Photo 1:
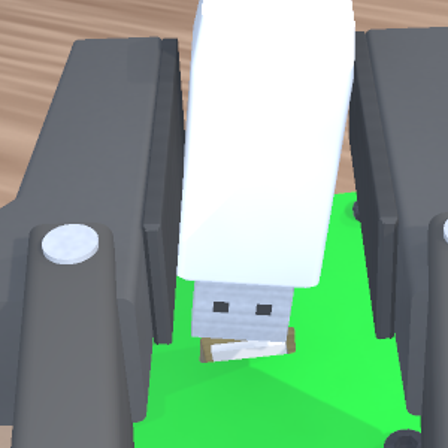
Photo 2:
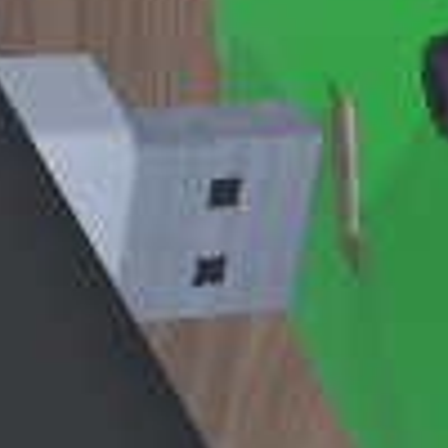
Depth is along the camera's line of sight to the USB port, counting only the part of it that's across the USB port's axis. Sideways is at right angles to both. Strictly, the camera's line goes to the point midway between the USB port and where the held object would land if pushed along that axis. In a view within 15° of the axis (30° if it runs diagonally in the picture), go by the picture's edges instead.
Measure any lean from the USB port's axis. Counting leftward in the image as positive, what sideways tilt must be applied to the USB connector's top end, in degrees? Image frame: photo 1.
13°
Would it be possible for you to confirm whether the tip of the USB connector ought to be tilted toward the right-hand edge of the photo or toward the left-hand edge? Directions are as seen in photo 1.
It ought to be tilted toward the right-hand edge.
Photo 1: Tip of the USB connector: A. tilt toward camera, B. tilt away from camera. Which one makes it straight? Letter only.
A
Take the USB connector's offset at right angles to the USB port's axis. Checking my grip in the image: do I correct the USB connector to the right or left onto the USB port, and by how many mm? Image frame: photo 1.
Right, 1 mm
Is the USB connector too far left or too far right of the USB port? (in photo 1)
left
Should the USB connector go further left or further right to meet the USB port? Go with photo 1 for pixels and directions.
right
